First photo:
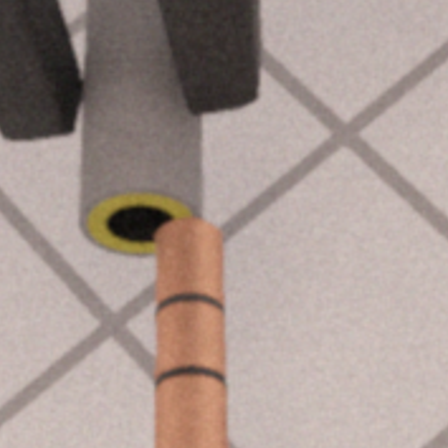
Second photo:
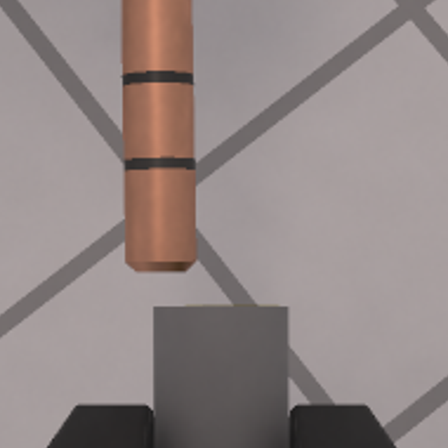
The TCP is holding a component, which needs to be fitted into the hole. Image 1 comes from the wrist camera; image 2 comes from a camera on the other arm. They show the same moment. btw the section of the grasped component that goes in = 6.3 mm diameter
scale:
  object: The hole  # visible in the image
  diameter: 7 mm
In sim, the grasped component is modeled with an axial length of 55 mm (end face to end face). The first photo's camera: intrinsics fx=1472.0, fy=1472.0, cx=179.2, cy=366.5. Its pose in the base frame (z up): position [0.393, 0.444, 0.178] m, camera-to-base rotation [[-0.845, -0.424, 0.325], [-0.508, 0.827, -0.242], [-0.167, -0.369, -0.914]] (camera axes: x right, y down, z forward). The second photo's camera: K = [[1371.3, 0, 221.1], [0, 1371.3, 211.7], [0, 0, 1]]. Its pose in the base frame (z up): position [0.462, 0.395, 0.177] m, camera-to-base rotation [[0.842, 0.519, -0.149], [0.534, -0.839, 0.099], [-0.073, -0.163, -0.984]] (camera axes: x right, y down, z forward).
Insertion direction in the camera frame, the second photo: [0.00, 1.00, -0.06]
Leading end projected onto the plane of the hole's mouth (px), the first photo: (188, 203)
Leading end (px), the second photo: (161, 272)
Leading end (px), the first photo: (189, 230)
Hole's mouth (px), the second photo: (221, 306)
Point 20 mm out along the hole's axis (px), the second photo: (220, 86)
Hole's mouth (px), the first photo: (141, 224)
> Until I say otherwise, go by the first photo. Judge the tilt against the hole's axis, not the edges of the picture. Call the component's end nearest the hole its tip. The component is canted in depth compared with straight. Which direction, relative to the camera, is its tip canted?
Away from the camera
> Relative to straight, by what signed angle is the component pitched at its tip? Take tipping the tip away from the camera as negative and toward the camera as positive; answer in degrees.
-3°
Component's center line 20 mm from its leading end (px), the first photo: (191, 418)
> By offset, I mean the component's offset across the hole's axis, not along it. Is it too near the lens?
Yes
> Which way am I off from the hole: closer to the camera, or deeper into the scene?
Closer to the camera.
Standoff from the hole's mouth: 3 mm
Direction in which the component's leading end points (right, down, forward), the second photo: [0.02, 1.00, -0.02]
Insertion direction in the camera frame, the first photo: [0.00, -0.88, 0.47]
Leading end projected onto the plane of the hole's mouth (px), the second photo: (161, 306)
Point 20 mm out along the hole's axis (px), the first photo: (139, 409)
